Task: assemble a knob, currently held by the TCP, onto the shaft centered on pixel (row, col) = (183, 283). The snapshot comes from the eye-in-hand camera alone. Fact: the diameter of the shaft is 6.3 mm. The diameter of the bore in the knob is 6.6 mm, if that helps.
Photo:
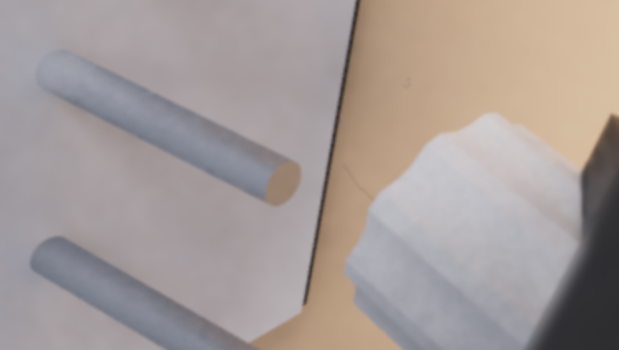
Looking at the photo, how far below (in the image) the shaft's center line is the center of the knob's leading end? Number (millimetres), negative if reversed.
-5.0
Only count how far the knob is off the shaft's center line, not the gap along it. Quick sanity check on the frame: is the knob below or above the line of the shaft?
Above
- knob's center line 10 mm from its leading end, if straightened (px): (520, 251)
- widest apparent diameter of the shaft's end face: 51 px
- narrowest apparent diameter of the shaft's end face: 29 px
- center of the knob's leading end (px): (442, 213)
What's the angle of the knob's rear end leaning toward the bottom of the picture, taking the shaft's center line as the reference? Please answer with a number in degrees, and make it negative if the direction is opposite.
13
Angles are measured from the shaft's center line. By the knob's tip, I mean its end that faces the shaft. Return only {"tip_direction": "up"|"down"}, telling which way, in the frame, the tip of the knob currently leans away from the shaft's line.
{"tip_direction": "up"}
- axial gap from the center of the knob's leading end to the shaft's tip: 25.8 mm
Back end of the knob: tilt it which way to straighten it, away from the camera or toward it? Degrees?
Away from the camera, 2°
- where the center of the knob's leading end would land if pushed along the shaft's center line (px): (258, 125)
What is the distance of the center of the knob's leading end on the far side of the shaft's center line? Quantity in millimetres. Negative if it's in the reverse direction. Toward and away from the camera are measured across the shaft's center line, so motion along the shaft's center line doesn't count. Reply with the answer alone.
-10.1
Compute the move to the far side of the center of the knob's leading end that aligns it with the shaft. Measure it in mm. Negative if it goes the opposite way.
10.1
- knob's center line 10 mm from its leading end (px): (508, 269)
